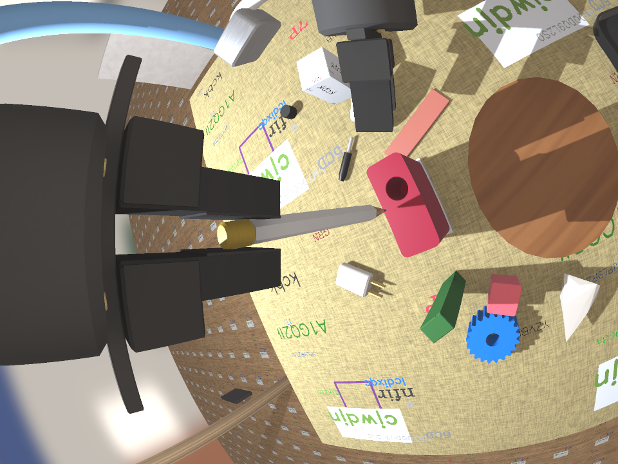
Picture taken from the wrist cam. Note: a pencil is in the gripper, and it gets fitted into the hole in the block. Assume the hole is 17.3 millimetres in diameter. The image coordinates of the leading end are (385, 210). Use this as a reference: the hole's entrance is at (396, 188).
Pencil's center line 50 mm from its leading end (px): (344, 216)
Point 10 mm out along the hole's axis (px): (392, 188)
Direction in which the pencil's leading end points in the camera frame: [0.70, -0.14, 0.70]
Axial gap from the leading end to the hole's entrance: 6.4 mm
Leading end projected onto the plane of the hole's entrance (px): (388, 209)
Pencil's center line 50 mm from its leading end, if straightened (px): (354, 216)
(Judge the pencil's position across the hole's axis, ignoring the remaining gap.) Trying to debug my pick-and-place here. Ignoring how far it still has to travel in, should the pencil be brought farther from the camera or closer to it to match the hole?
Closer
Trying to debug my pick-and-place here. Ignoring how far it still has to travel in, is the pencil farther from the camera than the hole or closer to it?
Farther
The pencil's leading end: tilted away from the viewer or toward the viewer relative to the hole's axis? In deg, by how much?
Toward, 7°
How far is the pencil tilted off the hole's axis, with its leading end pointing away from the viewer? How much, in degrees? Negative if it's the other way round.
-7
